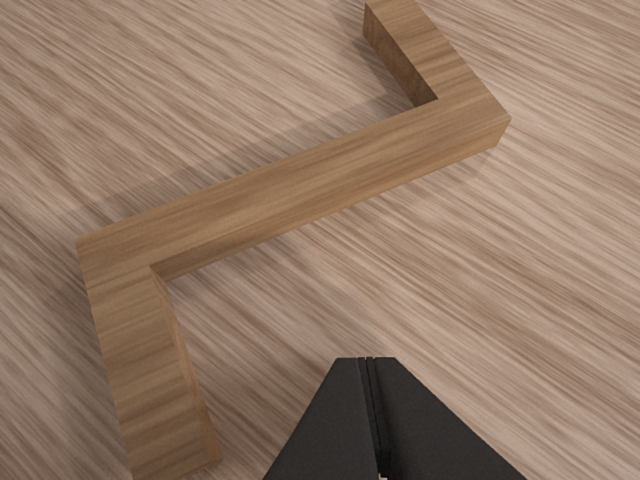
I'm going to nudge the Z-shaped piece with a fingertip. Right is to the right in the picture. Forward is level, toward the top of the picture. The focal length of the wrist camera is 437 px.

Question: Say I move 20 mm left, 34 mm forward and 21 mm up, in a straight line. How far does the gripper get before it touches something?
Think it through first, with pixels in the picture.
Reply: Path of the gripper's tip: [364, 367] to [282, 204]
Height above the table: 9 mm to 29 mm
Nothing is in the way.
Answer: All the way

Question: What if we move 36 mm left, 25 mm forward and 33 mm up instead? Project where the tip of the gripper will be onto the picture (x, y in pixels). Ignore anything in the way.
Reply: [191, 214]

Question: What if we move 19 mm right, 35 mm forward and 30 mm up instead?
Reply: [458, 178]
